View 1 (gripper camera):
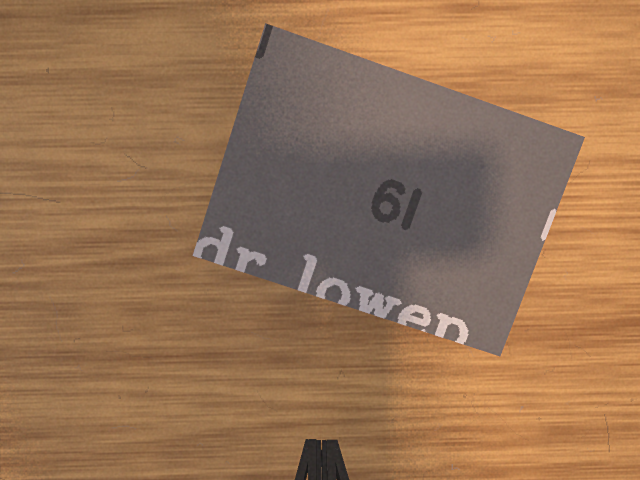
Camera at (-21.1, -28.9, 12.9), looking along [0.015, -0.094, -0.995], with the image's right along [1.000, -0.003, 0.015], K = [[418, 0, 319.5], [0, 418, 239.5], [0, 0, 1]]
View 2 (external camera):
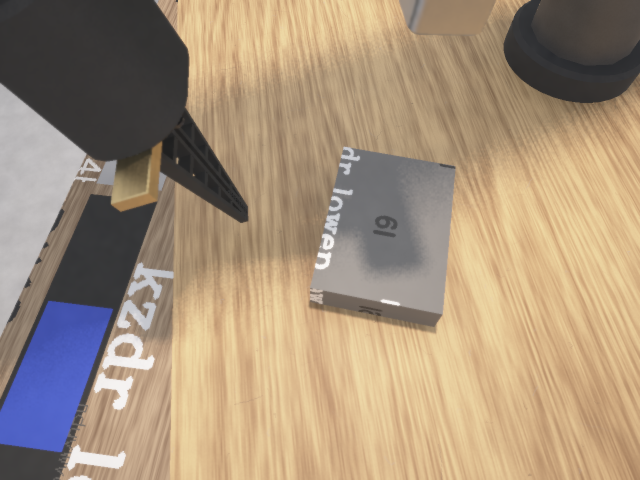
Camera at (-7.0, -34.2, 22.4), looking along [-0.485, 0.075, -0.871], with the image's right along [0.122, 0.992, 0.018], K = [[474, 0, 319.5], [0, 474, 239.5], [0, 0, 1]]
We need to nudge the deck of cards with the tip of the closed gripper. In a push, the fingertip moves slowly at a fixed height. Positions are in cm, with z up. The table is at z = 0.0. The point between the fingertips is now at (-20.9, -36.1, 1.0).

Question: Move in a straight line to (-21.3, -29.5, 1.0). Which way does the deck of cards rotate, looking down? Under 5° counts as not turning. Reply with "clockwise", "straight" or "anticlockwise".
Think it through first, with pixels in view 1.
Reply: The push goes from (321, 444) to (306, 223).
In view 1, it goes mostly up.
The center of mass is at (382, 197).
The push's line passes left of the center of mass.
Pushing up, left of the center of mass, turns it clockwise.
Answer: clockwise

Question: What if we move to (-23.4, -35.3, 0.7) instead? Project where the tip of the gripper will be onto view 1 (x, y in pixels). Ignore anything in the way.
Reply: (237, 412)

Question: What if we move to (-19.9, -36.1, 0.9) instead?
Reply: (353, 442)
